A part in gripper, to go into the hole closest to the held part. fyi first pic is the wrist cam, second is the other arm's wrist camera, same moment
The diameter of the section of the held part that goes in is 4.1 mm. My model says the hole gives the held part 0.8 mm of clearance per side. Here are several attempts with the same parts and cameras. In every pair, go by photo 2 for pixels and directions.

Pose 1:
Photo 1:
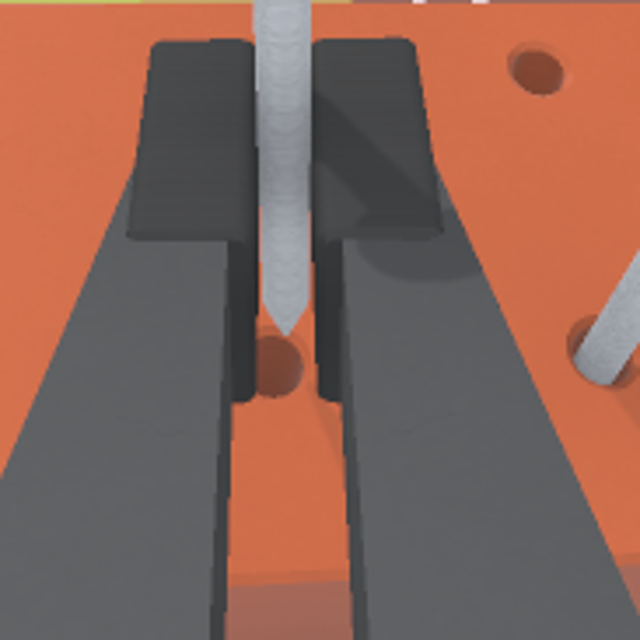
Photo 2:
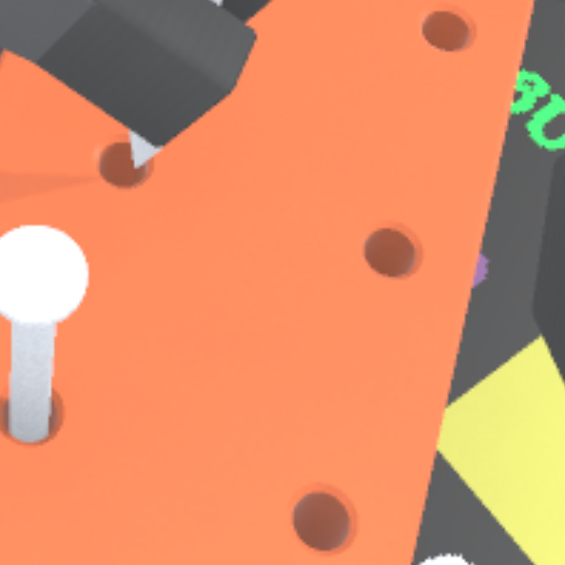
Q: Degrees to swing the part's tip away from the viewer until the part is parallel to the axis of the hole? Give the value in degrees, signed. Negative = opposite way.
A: 5
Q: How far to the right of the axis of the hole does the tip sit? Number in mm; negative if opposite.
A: 1.6
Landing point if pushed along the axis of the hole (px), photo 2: (135, 174)

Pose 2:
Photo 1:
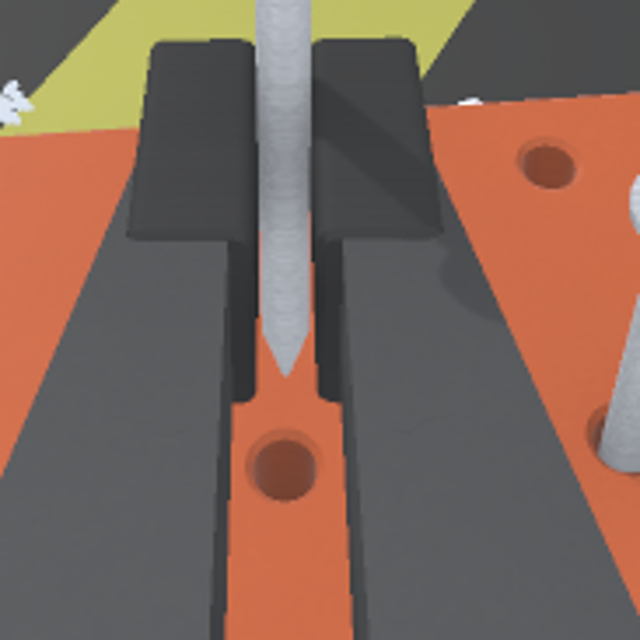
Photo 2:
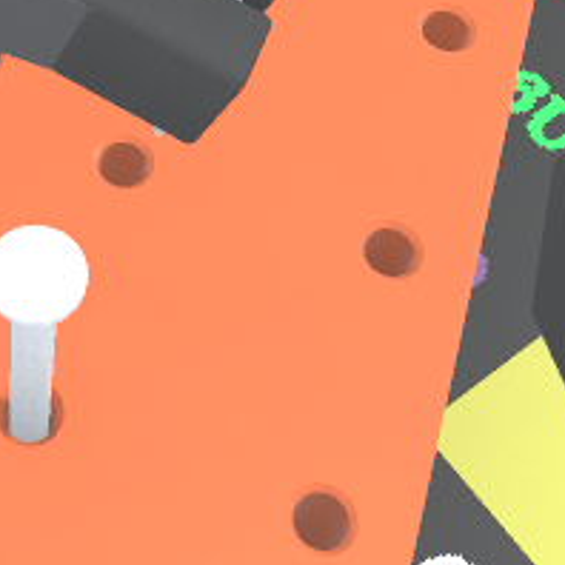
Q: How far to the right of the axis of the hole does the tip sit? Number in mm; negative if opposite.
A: 3.4
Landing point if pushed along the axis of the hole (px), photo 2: (151, 174)

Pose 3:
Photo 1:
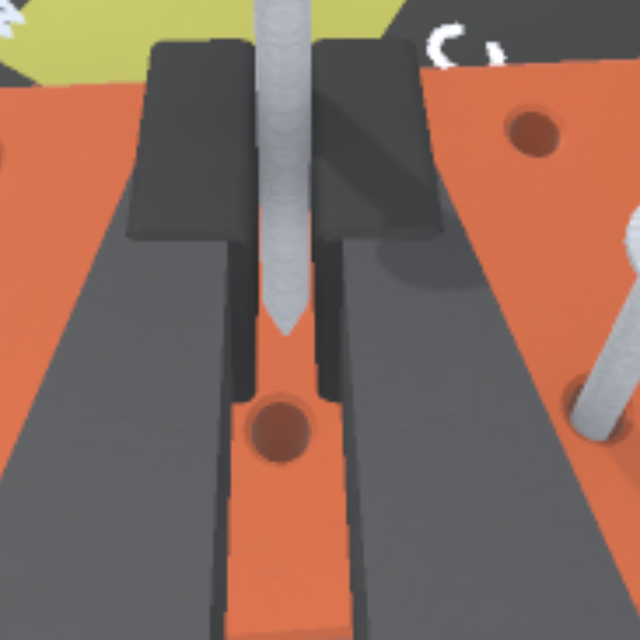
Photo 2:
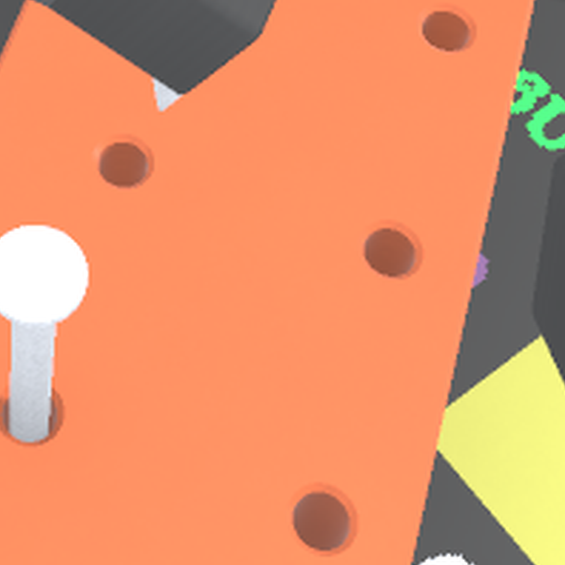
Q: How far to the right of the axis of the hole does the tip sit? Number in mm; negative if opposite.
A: 3.3
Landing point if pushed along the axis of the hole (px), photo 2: (150, 171)
